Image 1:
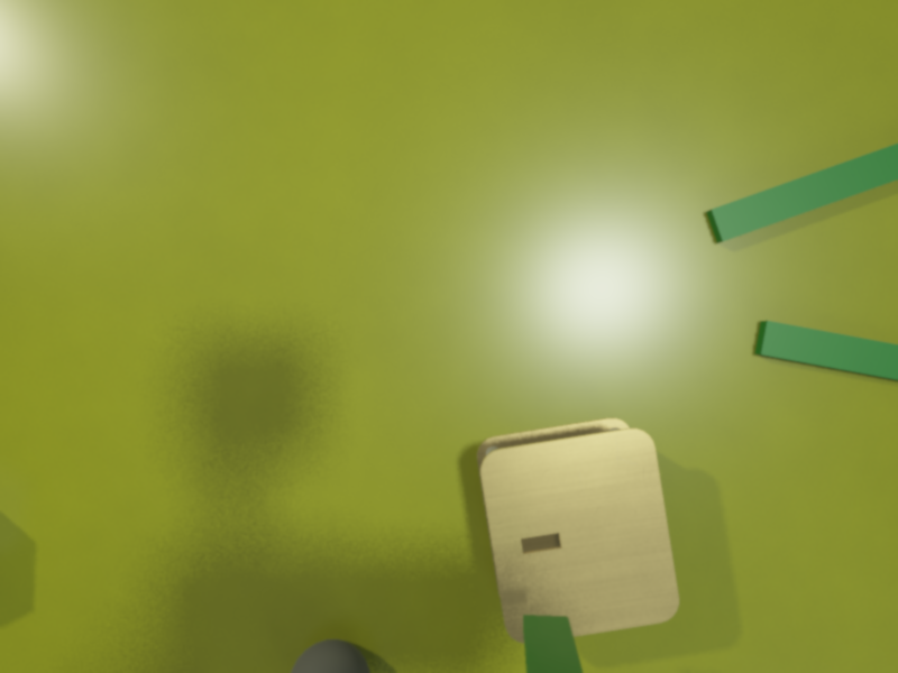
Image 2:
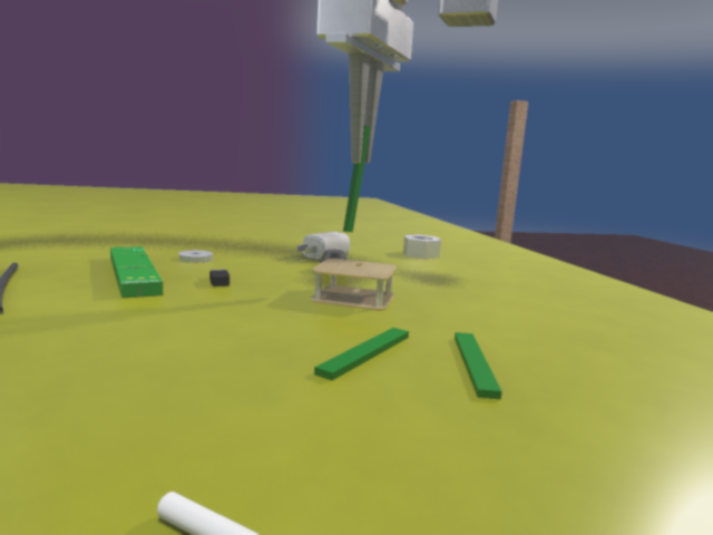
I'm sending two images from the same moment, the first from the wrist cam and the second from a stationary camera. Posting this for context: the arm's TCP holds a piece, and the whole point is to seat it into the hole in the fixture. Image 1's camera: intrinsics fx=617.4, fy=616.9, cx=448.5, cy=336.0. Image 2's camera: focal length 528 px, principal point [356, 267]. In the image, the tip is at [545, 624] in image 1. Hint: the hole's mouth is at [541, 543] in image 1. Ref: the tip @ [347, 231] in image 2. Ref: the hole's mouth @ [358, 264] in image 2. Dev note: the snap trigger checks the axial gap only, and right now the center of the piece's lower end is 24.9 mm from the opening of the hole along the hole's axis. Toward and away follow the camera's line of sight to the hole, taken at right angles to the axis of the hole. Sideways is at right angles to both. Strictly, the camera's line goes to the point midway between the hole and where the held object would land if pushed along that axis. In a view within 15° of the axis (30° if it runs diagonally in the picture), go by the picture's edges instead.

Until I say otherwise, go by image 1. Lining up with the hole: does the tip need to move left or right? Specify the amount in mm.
6.8 mm right

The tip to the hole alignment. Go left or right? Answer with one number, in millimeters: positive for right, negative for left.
6.8

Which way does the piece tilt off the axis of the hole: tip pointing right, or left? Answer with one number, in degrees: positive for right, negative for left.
3

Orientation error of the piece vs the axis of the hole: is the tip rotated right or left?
Right

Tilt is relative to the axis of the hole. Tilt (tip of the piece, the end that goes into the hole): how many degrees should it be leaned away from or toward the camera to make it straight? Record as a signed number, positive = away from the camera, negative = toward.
-6°

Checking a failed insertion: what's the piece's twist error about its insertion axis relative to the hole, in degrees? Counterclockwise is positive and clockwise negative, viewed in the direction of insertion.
-9°

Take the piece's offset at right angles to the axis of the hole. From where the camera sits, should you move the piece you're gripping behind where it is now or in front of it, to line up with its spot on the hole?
In front

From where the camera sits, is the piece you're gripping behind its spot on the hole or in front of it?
Behind

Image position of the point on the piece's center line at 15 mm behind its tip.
[549, 649]

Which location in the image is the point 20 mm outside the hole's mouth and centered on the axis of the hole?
[552, 569]

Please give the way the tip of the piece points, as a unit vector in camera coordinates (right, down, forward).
[0.09, 0.08, 0.99]

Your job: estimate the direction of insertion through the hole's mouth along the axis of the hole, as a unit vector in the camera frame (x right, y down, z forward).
[0.00, 0.00, 1.00]

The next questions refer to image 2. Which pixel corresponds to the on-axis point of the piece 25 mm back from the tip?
[353, 200]

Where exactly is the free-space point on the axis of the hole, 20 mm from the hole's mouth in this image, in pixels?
[360, 240]

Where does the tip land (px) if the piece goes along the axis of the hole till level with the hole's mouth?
[346, 262]

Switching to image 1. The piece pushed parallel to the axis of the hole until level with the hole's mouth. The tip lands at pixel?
[532, 584]

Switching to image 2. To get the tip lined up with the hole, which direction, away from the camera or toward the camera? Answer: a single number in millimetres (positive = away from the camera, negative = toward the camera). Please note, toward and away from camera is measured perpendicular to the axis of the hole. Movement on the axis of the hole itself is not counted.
-6.9

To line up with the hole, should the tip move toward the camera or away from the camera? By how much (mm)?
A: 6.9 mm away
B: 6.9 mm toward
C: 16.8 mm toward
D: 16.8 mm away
B

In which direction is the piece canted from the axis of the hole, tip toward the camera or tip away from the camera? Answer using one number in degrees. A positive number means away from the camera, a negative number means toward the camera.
-3

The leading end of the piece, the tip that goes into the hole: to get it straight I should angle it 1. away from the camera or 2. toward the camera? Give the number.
1

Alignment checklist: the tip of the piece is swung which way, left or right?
left

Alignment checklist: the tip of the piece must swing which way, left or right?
right
